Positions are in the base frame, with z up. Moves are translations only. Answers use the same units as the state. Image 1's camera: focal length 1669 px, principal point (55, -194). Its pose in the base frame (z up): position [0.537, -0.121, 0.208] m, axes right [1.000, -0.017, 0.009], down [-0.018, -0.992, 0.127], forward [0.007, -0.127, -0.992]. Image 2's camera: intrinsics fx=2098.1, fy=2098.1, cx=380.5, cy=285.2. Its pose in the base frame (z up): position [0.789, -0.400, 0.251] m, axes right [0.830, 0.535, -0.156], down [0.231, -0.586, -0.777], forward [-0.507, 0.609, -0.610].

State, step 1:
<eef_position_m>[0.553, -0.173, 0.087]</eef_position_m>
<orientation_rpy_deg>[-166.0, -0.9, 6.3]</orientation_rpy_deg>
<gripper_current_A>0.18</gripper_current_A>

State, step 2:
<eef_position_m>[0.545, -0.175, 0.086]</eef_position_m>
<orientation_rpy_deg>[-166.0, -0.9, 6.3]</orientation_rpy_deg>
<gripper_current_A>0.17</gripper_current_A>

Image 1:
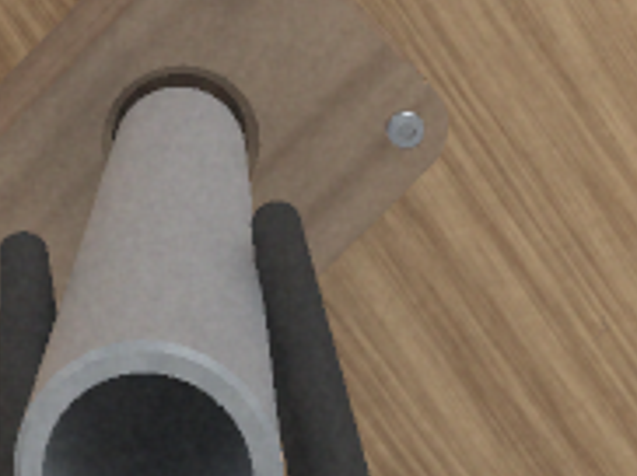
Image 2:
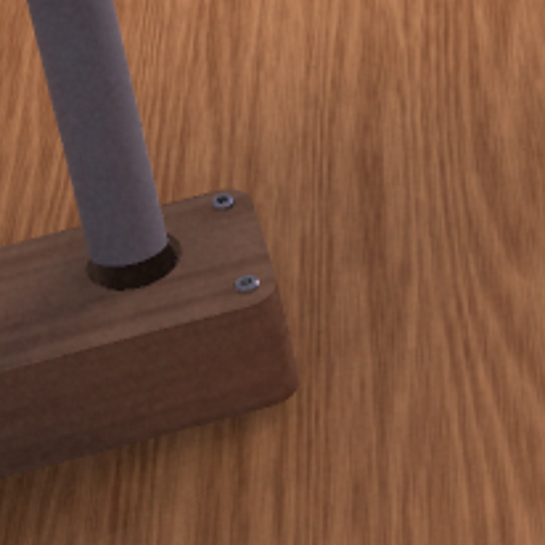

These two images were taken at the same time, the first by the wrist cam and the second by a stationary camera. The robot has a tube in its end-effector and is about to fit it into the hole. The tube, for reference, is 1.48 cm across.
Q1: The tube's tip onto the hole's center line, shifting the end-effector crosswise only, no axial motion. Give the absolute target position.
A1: [0.545, -0.175, 0.086]
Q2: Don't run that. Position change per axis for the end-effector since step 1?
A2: [-0.008, -0.002, -0.001]
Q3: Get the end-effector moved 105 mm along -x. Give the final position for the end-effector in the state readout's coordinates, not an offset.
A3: [0.440, -0.175, 0.086]
